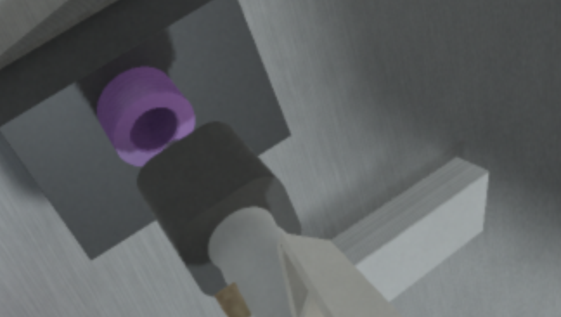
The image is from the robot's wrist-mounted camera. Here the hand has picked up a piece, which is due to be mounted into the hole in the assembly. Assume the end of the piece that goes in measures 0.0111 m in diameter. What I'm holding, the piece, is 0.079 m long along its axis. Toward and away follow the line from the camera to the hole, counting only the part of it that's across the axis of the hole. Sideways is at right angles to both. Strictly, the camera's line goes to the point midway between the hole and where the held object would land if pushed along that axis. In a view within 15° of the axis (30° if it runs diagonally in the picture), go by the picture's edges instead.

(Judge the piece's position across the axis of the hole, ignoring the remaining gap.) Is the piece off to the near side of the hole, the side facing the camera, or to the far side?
far
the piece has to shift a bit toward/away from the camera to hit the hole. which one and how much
toward, 1.6 mm
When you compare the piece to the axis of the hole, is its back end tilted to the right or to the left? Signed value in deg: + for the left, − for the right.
-1
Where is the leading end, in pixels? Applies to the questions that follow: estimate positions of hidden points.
[174, 150]
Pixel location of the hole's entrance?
[155, 130]
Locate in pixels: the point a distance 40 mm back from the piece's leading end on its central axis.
[256, 257]
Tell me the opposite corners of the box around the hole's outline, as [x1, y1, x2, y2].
[131, 108, 178, 151]
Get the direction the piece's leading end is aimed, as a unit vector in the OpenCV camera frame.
[-0.37, -0.41, 0.83]
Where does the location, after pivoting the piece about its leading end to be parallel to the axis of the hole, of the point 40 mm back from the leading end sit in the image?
[254, 263]
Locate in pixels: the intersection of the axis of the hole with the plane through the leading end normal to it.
[168, 149]
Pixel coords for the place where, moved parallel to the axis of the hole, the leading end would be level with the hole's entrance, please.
[161, 131]
